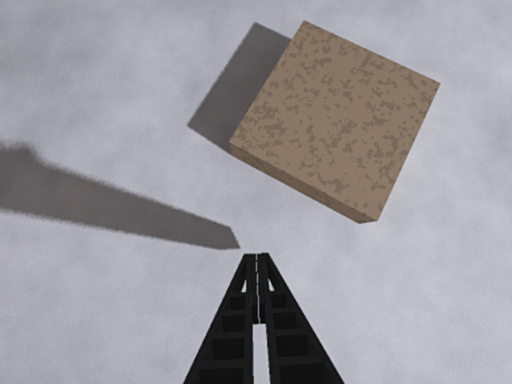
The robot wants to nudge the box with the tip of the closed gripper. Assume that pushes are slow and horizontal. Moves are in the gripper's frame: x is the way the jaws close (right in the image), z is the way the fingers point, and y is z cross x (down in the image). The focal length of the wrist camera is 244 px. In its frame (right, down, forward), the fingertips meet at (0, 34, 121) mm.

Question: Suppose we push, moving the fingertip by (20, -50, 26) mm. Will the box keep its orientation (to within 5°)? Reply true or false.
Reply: false

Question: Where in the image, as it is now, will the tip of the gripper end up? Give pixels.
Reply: (288, 152)

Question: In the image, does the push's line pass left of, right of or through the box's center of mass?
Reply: Left of it

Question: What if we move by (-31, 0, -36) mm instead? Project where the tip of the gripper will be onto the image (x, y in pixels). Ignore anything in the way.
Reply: (171, 322)

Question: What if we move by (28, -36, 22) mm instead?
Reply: (305, 178)
